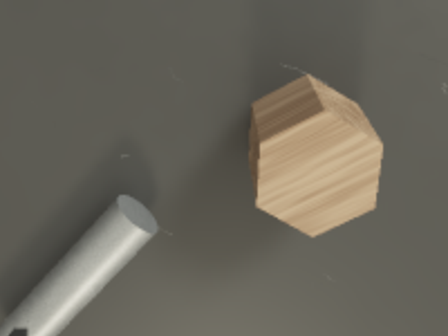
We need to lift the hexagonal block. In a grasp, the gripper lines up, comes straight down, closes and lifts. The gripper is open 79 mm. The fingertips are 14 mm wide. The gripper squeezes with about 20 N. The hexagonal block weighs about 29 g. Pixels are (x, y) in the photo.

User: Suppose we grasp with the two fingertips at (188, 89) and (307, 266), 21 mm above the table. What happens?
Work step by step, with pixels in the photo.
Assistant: Way in: clear.
The fingers overlap it by 18 mm from their tips.
They meet a corner or a slope.
That's too steep for friction to hold.
Answer: It slips out as the fingers close.
